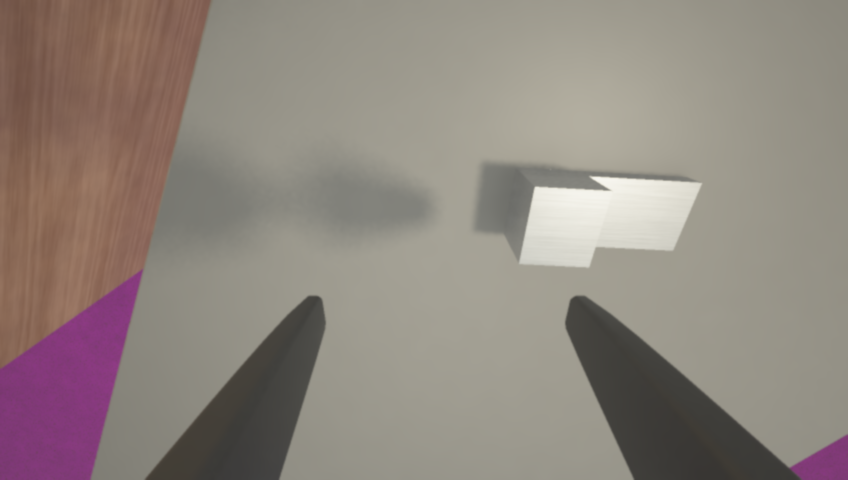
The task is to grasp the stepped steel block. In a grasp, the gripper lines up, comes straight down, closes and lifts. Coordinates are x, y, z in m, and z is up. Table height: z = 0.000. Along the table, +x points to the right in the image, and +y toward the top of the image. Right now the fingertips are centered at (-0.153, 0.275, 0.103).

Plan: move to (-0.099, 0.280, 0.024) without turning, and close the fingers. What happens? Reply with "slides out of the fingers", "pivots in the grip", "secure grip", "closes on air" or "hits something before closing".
secure grip

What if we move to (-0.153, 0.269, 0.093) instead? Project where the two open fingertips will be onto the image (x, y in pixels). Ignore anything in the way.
(332, 306) and (555, 306)

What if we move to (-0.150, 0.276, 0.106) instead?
(330, 314) and (580, 313)

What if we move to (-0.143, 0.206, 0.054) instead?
(374, 349) and (533, 349)

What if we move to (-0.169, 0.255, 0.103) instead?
(294, 348) and (523, 347)
